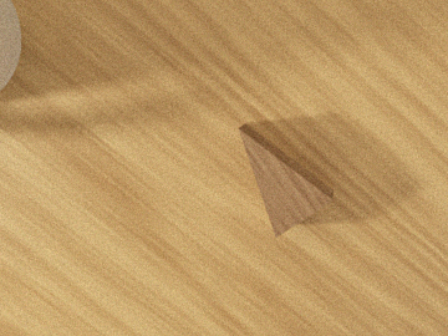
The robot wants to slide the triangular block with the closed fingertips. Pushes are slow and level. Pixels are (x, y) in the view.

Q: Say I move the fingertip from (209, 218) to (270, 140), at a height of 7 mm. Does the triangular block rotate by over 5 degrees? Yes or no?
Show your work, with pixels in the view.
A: In the view, it goes mostly up.
The center of mass is at (284, 184).
The push's line passes left of the center of mass.
Pushing up, left of the center of mass, turns it clockwise.
Answer: Yes
